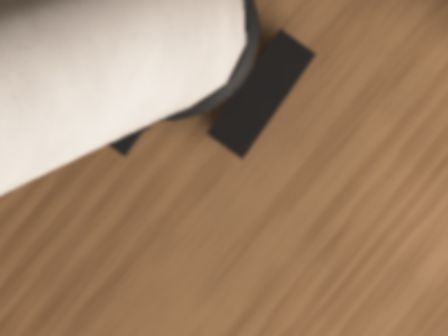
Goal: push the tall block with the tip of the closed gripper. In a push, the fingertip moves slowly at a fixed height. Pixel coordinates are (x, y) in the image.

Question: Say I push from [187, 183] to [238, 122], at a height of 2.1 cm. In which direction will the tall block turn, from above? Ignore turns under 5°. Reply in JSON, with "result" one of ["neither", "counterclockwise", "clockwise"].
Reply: {"result": "neither"}
